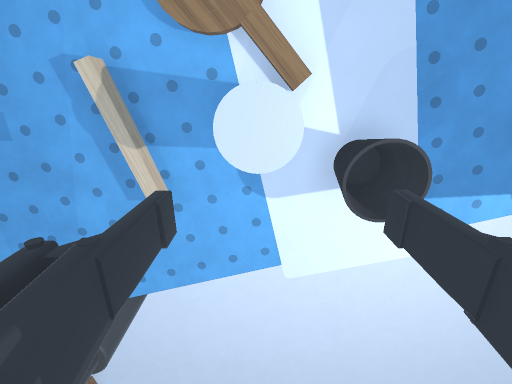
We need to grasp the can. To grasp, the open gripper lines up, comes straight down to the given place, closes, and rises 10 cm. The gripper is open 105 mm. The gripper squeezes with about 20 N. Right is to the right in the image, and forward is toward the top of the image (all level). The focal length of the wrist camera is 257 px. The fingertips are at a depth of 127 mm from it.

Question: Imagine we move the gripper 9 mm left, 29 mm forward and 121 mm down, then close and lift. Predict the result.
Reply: It's held firmly, and lifts cleanly.

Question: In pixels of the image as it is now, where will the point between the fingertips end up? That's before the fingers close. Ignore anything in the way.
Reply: (260, 126)

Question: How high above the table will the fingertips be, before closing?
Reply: 86 mm

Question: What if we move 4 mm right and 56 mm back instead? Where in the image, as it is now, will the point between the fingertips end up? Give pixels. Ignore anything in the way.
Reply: (283, 301)

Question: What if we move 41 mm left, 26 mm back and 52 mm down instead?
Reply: (216, 214)

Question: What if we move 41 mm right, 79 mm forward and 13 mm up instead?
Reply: (410, 16)

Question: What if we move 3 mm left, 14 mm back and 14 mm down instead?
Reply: (272, 224)

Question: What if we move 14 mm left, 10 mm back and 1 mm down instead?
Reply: (252, 228)

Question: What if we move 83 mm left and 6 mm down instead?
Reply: (119, 206)

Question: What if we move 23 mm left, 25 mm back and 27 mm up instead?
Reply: (230, 290)

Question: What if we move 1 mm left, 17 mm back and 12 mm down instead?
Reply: (275, 231)
